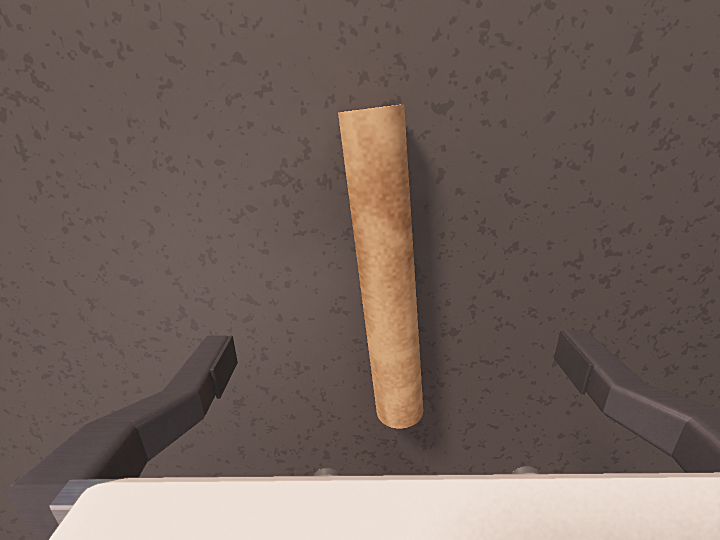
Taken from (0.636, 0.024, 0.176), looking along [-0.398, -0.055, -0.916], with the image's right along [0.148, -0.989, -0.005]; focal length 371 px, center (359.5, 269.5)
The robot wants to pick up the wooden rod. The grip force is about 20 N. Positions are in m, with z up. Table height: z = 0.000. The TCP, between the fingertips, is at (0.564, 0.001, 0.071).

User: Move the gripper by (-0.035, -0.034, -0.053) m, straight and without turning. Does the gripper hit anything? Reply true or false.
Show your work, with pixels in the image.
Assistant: Path of the gripper's tip: (395, 346) to (438, 350)
Height above the table: 0.071 m to 0.018 m
Nothing is in the way.
Answer: false
